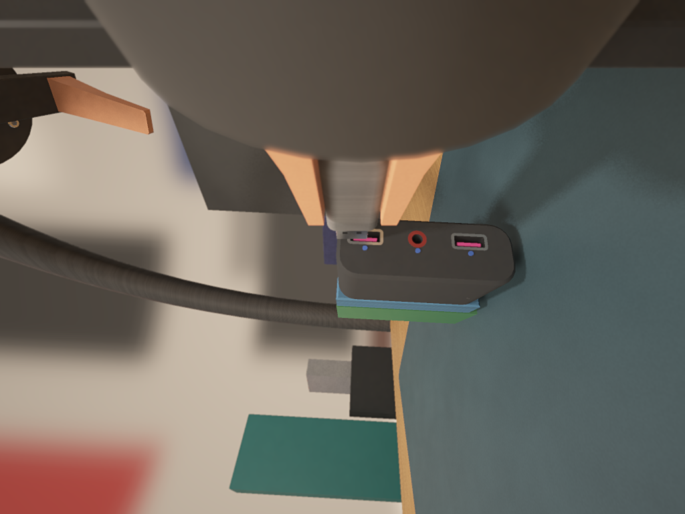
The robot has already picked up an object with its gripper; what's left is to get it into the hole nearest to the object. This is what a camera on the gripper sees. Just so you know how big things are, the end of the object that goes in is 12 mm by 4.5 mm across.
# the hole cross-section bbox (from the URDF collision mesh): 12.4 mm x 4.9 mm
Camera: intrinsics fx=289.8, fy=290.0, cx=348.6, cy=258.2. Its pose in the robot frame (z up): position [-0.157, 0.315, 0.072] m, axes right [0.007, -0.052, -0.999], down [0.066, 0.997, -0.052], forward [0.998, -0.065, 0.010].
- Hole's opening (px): (365, 236)
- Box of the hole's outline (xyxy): [350, 230, 380, 242]
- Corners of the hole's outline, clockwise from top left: (350, 230), (380, 231), (380, 242), (350, 241)
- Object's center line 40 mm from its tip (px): (353, 169)
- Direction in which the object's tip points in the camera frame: [0.00, 0.36, 0.93]
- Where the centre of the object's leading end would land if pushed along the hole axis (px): (351, 237)
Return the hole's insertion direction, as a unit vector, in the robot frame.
[0.96, 0.30, 0.00]
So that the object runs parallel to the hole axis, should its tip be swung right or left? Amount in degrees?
Left, 0.5 degrees
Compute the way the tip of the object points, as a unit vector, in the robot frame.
[0.96, 0.30, -0.01]
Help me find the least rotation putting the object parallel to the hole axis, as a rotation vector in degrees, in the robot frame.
[0, 0, 0]
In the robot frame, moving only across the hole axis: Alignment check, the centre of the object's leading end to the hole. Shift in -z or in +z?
-z
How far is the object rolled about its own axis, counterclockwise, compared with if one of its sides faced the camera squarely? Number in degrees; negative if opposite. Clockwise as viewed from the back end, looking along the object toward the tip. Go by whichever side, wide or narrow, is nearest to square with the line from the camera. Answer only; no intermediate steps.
1.2
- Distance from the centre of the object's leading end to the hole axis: 5.6 mm
